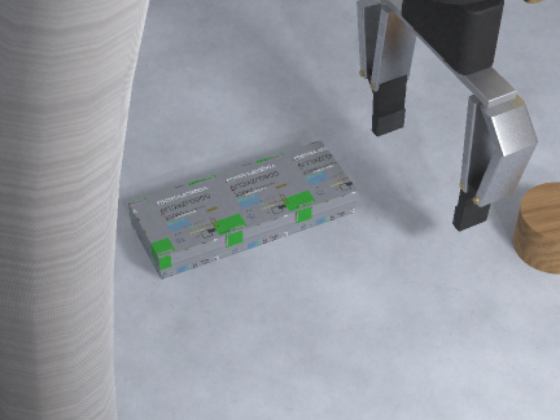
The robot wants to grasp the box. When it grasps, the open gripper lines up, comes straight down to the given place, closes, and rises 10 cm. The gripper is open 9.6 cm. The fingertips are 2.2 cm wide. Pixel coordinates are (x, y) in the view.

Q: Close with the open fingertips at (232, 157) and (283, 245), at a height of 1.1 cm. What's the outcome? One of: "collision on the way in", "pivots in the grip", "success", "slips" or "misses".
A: success
